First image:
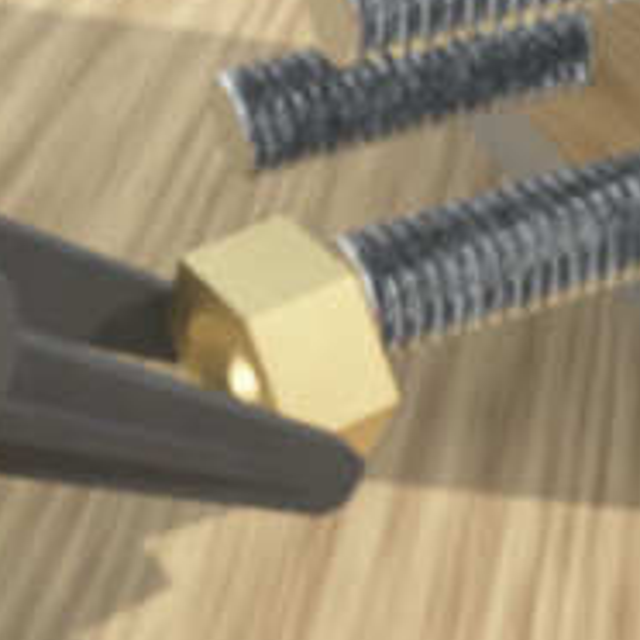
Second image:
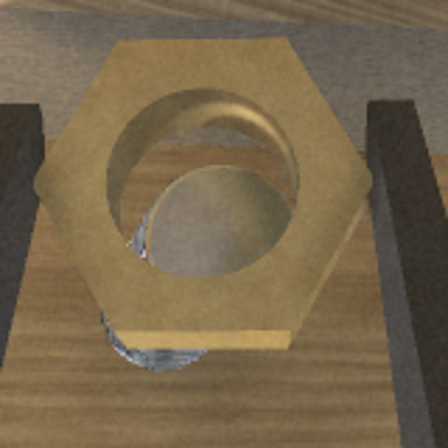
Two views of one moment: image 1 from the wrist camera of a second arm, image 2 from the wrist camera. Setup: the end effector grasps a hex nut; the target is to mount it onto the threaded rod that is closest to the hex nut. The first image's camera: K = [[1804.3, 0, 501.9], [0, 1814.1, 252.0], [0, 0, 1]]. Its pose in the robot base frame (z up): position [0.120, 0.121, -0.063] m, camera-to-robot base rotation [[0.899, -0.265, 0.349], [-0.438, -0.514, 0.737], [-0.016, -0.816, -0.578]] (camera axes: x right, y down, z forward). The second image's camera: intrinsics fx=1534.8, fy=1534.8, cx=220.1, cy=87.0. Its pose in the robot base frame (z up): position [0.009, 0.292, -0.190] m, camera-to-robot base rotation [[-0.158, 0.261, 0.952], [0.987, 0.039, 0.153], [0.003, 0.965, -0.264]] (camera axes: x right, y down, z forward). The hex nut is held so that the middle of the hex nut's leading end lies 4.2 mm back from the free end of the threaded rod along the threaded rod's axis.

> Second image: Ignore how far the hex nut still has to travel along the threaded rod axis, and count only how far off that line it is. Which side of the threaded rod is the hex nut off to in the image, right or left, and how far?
Left, 2.7 mm
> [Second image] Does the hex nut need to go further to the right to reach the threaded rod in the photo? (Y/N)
Y
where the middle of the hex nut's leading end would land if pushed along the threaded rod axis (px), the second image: [202, 218]
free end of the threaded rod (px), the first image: [348, 299]
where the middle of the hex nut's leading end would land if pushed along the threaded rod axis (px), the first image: [356, 325]
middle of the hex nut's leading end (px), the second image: [207, 212]
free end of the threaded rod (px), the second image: [224, 242]
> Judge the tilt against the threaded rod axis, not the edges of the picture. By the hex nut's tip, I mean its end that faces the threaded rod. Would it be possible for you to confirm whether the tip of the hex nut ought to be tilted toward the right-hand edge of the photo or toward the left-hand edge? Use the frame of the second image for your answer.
It ought to be tilted toward the left-hand edge.
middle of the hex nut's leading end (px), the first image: [329, 333]
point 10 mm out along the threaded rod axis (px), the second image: [238, 227]
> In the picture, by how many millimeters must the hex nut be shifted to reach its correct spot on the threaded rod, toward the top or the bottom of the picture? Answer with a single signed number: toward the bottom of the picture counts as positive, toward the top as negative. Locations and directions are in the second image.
+2.8 mm
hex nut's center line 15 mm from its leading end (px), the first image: [238, 374]
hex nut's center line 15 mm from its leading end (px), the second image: [203, 185]
